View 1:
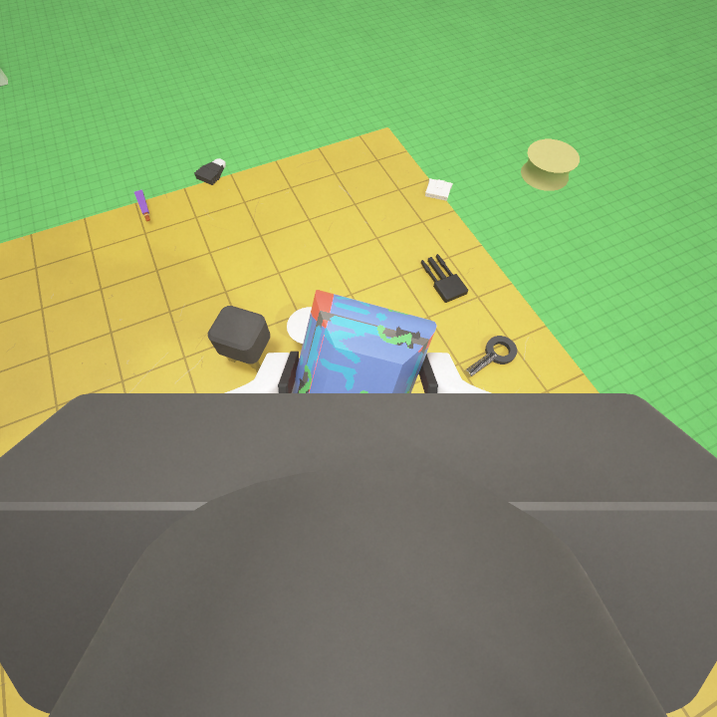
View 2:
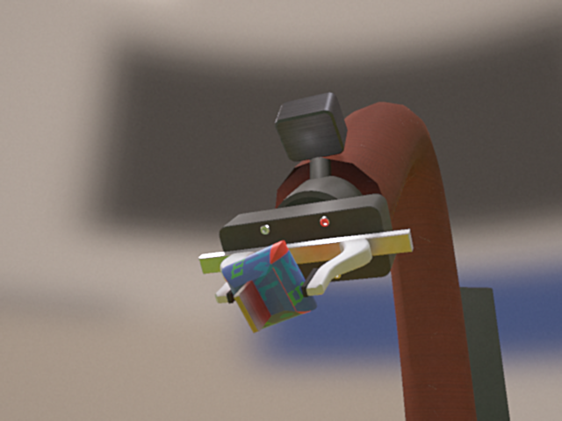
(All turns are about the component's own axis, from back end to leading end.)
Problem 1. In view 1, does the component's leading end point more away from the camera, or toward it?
Away
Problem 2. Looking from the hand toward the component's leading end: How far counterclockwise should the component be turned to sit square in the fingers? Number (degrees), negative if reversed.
15.6
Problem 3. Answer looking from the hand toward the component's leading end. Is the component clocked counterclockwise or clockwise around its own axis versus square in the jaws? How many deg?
Clockwise, 15.6 degrees
